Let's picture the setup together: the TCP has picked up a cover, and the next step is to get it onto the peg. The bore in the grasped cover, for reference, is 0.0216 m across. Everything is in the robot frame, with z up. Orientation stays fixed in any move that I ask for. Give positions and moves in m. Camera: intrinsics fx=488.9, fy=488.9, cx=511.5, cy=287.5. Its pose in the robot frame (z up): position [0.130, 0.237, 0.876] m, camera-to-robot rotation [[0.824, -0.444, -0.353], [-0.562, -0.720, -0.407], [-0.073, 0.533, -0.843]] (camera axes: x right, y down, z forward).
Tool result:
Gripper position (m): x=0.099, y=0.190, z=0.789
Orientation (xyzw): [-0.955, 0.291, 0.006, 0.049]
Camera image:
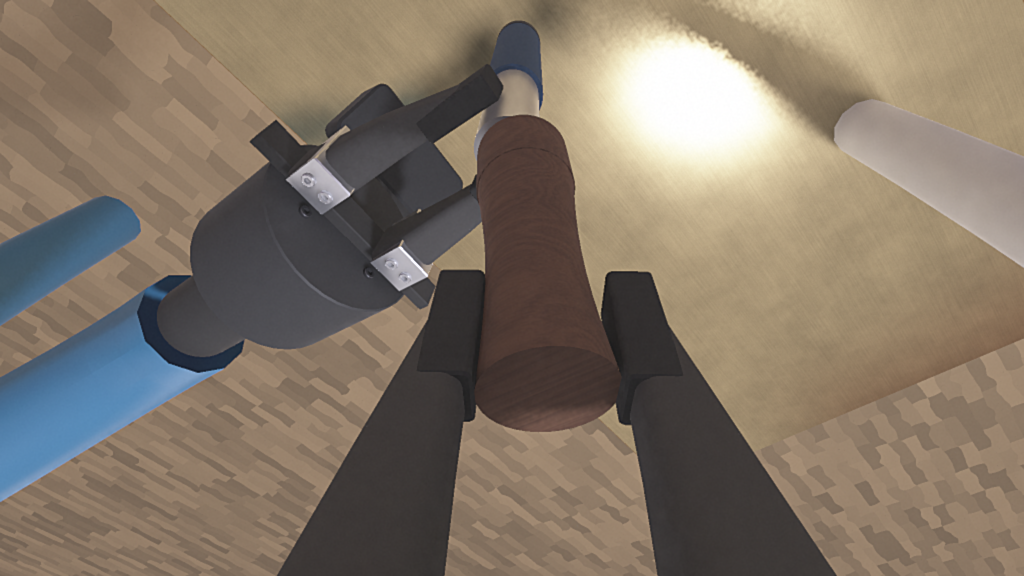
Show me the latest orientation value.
[-0.955, 0.291, 0.006, 0.049]

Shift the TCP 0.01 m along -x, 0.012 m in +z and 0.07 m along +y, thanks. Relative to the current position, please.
x=-0.010, y=0.070, z=0.012

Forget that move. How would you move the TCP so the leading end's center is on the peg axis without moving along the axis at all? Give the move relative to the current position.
x=-0.004, y=0.002, z=0.000
